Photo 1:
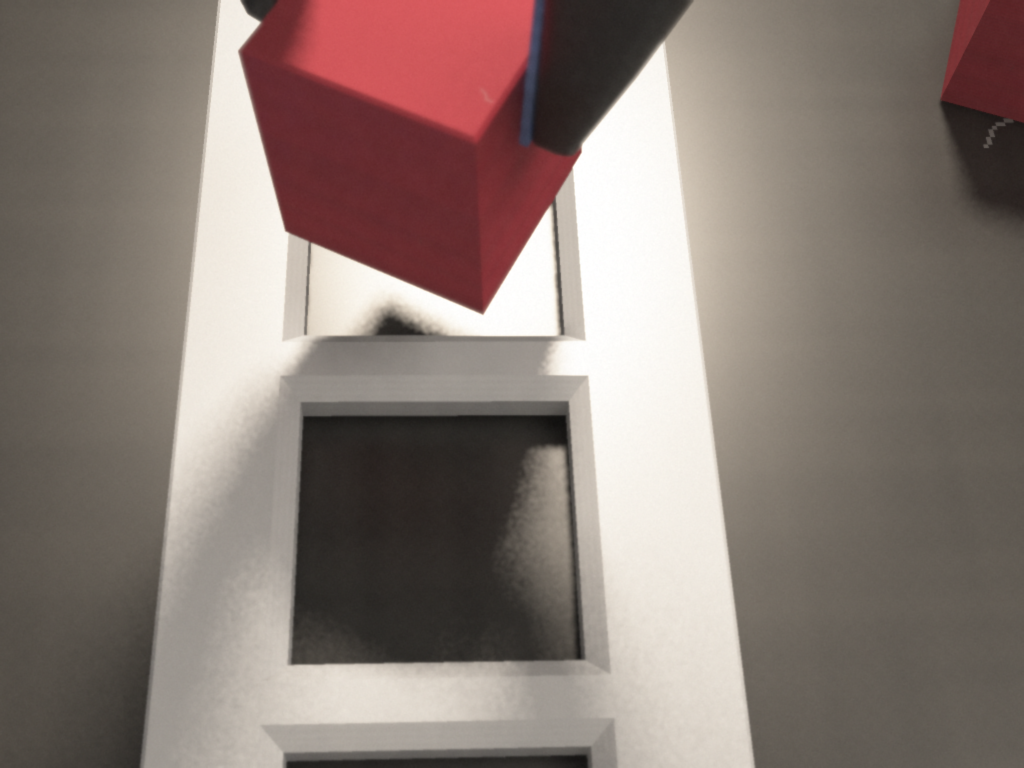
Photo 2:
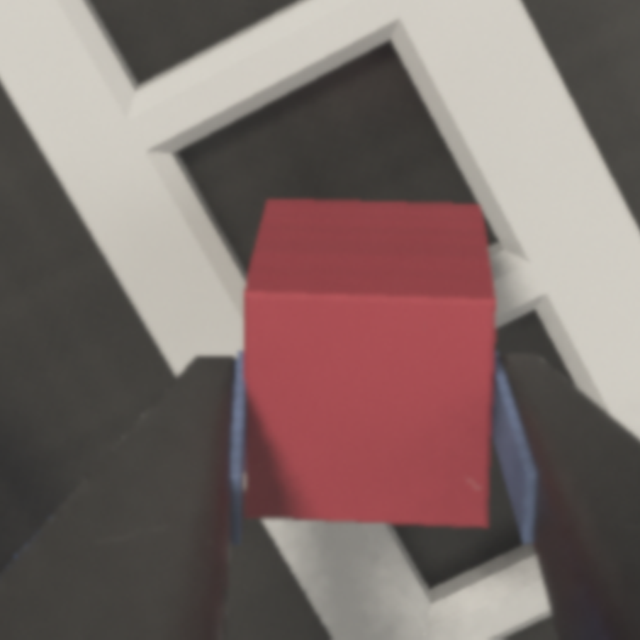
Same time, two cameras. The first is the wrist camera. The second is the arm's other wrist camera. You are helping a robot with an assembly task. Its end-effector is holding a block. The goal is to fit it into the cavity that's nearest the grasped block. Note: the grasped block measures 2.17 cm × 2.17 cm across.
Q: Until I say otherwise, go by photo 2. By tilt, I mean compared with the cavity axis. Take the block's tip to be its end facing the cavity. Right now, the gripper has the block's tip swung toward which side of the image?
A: Right

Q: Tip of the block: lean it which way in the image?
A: Left

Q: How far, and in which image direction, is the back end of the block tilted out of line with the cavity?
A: 3° to the left

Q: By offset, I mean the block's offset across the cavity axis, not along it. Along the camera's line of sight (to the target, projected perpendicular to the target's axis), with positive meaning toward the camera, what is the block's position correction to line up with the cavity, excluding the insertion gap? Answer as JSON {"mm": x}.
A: {"mm": 6}

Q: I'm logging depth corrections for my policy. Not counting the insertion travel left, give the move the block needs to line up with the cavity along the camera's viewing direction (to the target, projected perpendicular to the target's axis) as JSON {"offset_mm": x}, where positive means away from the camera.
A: {"offset_mm": -6}

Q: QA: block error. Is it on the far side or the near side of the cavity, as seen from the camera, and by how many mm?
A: Far side, 6 mm

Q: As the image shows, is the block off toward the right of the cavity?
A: Yes

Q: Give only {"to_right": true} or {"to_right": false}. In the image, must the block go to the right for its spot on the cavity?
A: {"to_right": false}

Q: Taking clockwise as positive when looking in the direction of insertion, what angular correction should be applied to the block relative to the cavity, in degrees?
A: -29°
